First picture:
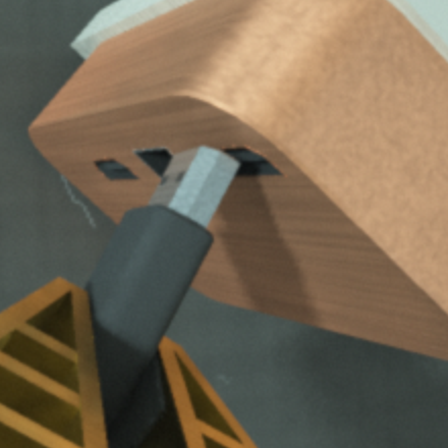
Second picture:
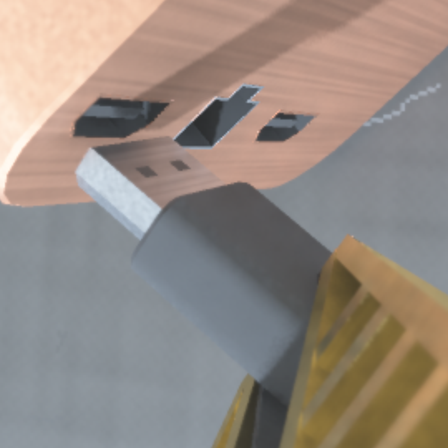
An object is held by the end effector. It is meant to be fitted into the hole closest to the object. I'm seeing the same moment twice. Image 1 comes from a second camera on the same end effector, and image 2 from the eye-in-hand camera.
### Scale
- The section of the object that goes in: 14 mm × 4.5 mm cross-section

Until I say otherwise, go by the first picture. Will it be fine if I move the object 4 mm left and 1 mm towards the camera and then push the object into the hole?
No. That move goes the wrong way. Tilt the object's tail end 10° left and 3° towards the camera, pivoting on its tip. Turn it 6° clockwise, as seen from its tail end. Move the object 4 mm right and 1 mm towards the camera. Then guide it straight in.
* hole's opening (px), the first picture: [239, 162]
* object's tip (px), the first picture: [203, 157]
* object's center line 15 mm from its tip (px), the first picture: [146, 265]
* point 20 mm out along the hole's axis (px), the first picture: [138, 289]
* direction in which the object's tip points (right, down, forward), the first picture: [0.48, -0.87, 0.13]
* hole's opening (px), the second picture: [118, 118]
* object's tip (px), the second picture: [117, 159]
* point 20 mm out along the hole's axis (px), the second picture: [256, 290]
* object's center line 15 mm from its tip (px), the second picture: [238, 263]
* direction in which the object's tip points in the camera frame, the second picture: [-0.74, -0.61, 0.28]
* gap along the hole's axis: 2 mm
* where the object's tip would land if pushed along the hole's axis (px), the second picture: [104, 142]
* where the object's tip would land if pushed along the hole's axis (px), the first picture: [213, 145]
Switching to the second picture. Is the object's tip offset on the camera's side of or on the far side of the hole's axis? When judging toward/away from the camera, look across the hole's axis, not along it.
far side
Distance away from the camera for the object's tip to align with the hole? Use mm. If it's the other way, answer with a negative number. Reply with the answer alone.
-3
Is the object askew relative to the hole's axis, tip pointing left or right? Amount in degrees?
10° left
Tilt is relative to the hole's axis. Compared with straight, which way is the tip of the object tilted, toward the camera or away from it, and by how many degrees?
Away from the camera, 4°
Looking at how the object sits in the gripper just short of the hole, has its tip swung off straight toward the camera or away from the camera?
Its tip has swung 4° away from the camera.
